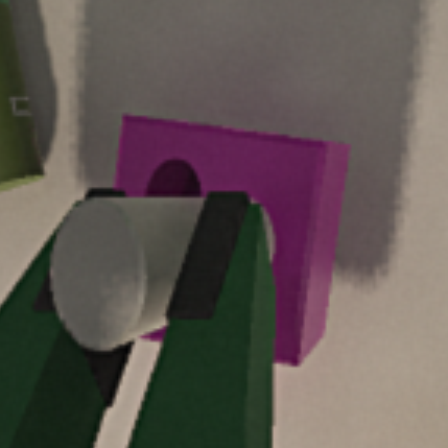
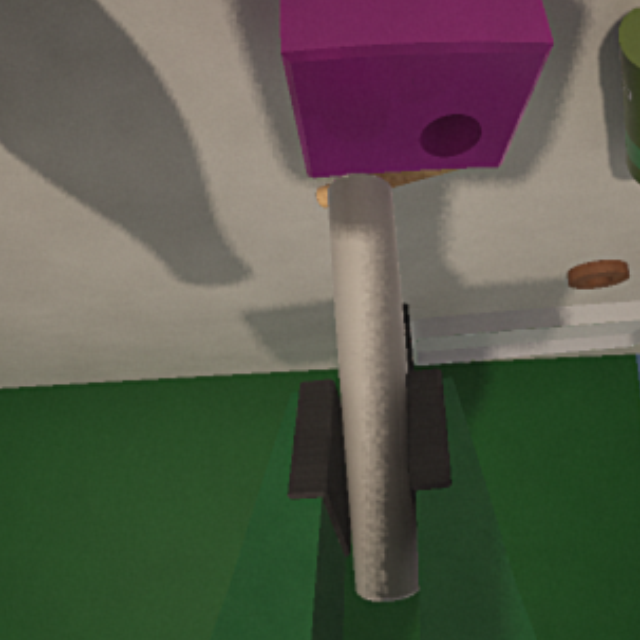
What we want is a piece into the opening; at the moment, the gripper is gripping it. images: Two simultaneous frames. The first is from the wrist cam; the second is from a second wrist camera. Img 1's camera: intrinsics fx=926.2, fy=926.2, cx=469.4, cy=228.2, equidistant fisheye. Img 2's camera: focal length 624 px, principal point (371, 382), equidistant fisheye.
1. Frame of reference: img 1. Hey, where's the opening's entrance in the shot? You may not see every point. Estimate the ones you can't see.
(172, 201)
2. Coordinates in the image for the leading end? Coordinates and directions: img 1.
(243, 243)
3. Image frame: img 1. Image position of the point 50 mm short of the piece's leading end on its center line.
(142, 265)
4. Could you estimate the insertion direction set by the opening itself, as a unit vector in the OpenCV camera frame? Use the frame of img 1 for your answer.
[0.00, -0.08, 1.00]
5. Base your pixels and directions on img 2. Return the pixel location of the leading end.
(359, 189)
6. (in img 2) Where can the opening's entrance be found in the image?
(450, 136)
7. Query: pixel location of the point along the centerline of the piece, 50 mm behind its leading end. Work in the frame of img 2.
(383, 501)
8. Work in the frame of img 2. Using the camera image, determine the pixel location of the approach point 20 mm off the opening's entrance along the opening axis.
(465, 240)
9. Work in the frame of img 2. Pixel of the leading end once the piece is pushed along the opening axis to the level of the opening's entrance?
(354, 131)
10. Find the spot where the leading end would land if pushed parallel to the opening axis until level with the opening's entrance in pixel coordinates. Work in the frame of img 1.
(259, 237)
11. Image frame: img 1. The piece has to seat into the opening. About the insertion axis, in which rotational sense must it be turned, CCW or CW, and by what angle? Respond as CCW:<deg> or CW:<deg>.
CW:7.2
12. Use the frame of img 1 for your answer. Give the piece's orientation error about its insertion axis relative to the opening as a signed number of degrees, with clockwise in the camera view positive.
-7.2°
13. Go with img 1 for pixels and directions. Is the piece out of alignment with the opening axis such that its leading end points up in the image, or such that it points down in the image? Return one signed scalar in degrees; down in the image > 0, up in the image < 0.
2.4
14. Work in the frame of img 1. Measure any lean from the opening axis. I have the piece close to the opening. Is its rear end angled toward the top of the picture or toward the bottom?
Top
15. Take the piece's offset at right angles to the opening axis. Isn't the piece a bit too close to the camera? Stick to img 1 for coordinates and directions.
Yes
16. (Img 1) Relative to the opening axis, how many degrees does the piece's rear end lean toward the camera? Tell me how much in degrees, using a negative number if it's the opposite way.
1.3
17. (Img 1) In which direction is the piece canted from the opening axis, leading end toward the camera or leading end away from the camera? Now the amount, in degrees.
away, 1.3 degrees
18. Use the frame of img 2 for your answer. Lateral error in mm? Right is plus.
-16.3 mm
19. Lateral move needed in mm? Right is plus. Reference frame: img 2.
16.3 mm
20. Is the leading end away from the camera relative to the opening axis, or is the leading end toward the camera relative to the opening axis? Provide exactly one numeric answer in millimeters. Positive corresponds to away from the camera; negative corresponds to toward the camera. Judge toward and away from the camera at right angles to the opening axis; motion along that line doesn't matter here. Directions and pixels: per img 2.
-5.6
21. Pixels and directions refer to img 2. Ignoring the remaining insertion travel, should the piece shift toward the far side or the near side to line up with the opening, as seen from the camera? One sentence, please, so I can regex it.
It should shift toward the far side.
